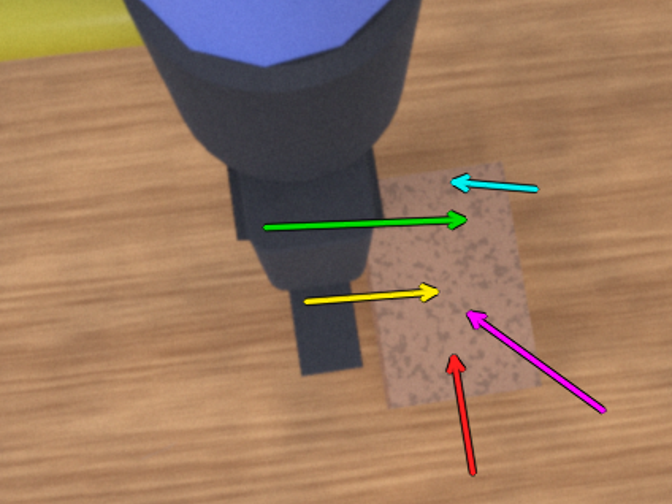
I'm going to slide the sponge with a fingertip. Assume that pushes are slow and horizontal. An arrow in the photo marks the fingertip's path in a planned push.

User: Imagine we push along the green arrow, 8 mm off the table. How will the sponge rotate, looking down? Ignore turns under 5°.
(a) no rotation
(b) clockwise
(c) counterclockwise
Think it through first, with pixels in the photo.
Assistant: The push goes from (265, 227) to (463, 219).
In the photo, it goes mostly right.
The center of mass is at (443, 288).
The push's line passes above the center of mass.
Pushing right, above the center of mass, turns it clockwise.
Answer: b
